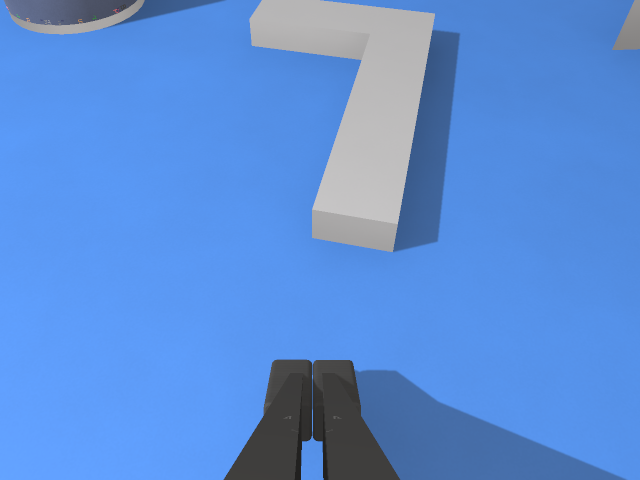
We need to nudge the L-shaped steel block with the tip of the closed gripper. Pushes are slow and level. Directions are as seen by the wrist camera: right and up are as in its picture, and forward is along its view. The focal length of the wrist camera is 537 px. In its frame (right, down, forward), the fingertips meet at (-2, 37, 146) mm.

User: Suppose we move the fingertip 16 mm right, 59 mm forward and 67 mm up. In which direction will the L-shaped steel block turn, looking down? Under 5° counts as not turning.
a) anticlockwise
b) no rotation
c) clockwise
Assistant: b

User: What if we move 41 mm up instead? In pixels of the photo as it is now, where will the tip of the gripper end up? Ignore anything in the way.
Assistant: (314, 226)

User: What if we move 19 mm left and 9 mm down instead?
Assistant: (242, 408)

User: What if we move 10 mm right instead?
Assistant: (347, 375)
